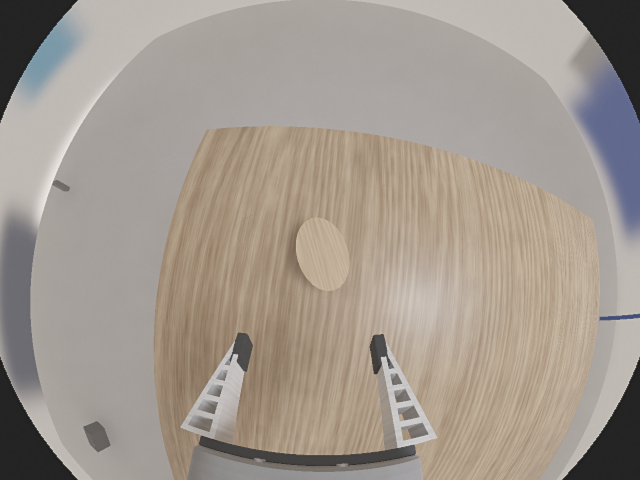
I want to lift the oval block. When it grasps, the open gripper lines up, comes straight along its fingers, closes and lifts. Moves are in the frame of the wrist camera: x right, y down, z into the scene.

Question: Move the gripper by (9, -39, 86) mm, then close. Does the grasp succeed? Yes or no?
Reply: Yes

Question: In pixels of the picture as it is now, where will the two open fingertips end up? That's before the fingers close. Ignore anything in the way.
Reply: (283, 267) and (362, 266)

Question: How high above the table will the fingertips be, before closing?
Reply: 10 mm

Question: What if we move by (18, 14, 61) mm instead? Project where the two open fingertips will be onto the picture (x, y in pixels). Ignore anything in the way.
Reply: (289, 325) and (374, 324)

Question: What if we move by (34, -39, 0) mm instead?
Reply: (299, 286) and (423, 281)

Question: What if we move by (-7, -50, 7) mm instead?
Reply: (239, 265) and (362, 264)

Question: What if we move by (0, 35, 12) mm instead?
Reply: (260, 370) and (363, 371)
